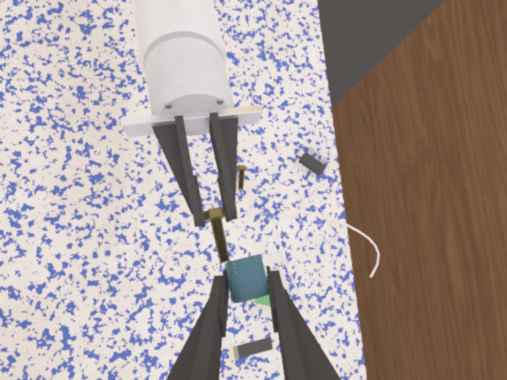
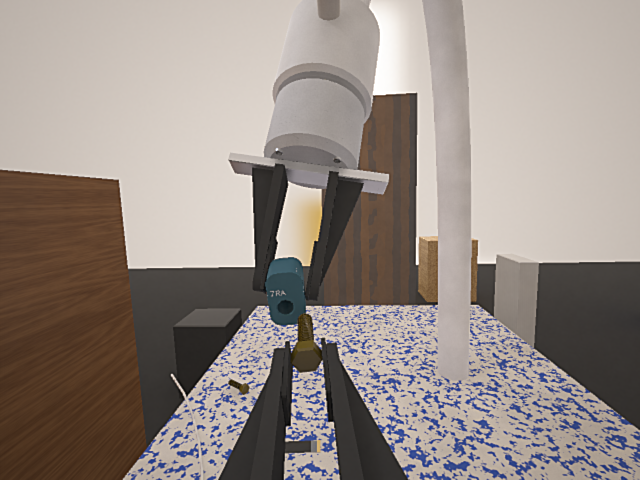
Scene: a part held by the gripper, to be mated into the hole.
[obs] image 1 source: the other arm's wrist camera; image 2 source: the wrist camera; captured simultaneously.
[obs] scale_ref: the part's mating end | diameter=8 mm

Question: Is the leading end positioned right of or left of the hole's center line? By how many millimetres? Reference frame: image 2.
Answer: 10 mm right
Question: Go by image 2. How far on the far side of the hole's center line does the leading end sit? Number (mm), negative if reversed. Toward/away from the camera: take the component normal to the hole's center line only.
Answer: +6
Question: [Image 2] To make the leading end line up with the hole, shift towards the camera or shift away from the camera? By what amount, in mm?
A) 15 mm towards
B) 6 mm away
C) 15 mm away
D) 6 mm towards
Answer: D
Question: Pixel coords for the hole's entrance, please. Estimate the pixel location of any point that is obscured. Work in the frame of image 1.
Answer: [242, 259]
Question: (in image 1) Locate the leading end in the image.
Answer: [225, 262]
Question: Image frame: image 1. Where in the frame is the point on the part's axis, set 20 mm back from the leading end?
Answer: [218, 230]
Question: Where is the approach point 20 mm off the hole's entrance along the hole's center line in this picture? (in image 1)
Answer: [234, 226]
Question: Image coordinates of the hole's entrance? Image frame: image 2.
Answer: [285, 307]
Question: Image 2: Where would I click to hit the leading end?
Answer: [304, 319]
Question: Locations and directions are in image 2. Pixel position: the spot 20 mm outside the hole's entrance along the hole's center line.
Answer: [283, 330]
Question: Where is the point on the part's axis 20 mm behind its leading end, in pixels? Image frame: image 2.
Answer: [305, 342]
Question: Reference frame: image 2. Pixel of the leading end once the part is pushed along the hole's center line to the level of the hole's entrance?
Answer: [304, 318]
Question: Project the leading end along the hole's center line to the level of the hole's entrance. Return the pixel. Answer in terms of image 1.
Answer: [225, 264]
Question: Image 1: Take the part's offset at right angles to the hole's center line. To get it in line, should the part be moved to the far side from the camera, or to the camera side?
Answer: To the camera side, 6 mm.
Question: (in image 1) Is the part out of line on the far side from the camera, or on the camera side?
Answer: On the far side from the camera, 6 mm.
